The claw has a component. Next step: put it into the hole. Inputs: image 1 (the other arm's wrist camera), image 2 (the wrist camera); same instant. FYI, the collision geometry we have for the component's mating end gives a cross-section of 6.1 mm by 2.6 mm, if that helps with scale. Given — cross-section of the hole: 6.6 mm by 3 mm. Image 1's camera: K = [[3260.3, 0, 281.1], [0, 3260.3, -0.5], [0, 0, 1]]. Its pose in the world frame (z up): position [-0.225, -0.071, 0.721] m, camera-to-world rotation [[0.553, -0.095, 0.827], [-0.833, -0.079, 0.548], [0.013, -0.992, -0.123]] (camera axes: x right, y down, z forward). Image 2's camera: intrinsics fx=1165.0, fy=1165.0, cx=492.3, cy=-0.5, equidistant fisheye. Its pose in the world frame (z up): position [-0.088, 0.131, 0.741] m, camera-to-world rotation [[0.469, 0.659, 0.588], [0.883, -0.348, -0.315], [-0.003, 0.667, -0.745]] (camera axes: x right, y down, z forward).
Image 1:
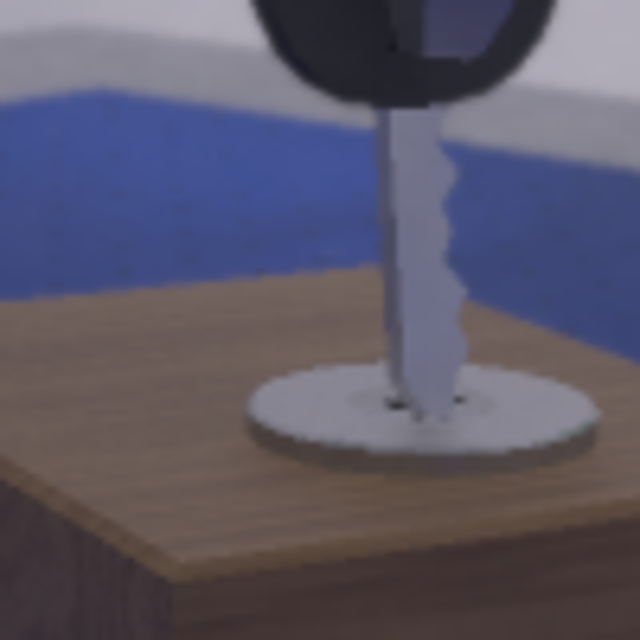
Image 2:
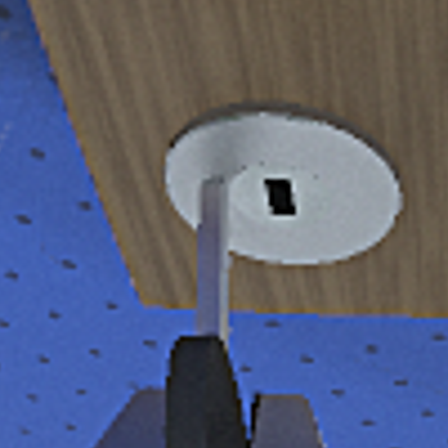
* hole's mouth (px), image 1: x=421, y=402
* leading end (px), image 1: x=433, y=417
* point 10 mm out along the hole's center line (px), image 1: x=424, y=279
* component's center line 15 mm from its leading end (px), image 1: x=421, y=223
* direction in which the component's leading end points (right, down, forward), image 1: [0.06, 1.00, 0.00]
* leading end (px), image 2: x=215, y=182
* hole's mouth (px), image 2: x=280, y=196
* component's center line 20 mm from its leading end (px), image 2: x=213, y=328
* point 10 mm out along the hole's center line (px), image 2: x=269, y=266
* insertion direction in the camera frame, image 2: [0.00, -0.67, 0.75]
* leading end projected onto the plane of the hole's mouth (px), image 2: x=216, y=177
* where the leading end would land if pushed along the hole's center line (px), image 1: x=433, y=427
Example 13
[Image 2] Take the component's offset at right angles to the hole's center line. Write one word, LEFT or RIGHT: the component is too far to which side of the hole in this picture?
LEFT
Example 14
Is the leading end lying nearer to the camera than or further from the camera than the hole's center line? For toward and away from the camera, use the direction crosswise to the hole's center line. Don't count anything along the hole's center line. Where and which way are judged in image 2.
nearer
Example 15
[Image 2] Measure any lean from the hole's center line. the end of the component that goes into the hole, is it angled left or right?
left
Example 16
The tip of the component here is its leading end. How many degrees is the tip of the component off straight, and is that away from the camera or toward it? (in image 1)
7°, toward the camera
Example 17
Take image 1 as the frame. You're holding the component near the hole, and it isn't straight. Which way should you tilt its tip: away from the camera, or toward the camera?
away
